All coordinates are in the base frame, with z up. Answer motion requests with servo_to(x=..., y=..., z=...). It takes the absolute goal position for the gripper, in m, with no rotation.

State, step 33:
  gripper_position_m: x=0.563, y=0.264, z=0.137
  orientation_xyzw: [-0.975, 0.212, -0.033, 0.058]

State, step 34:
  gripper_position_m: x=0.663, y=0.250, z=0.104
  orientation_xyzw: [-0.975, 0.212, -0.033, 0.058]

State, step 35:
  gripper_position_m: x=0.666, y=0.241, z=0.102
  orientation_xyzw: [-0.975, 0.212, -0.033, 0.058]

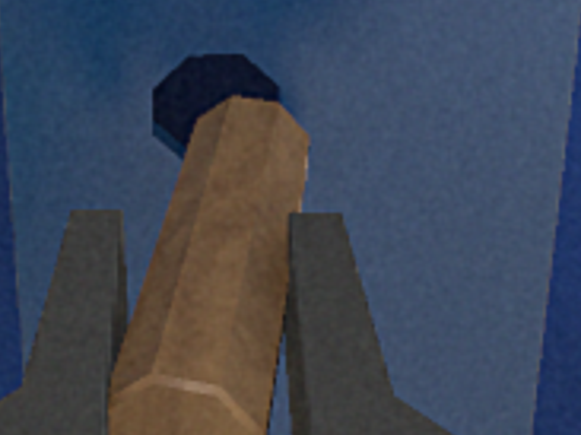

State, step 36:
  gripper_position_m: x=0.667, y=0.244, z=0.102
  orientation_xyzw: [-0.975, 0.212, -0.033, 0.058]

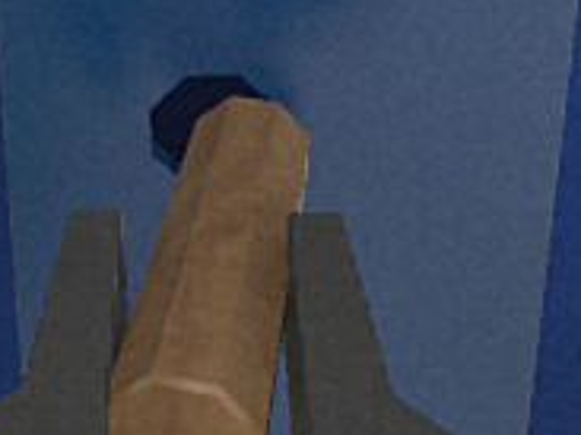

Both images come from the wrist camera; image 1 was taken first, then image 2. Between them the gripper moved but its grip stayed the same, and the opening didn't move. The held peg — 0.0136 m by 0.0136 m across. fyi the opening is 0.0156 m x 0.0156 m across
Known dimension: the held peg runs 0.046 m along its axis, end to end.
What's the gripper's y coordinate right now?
0.244 m
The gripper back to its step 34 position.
servo_to(x=0.663, y=0.250, z=0.104)
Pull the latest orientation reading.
[-0.975, 0.212, -0.033, 0.058]
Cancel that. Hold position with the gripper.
servo_to(x=0.667, y=0.244, z=0.102)
